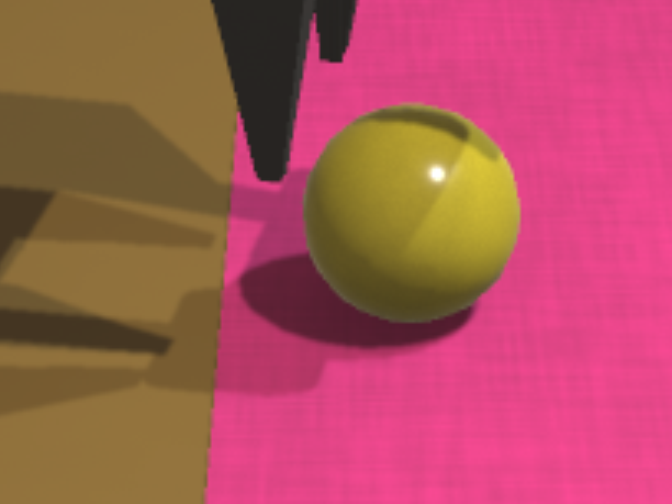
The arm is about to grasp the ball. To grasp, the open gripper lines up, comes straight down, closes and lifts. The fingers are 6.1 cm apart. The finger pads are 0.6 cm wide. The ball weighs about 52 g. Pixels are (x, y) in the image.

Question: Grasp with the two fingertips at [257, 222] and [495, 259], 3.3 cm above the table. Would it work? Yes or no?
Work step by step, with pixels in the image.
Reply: Way in: clear.
The fingers overlap it by 0.7 cm from their tips.
They meet a corner or a slope.
That's too steep for friction to hold.
Answer: No
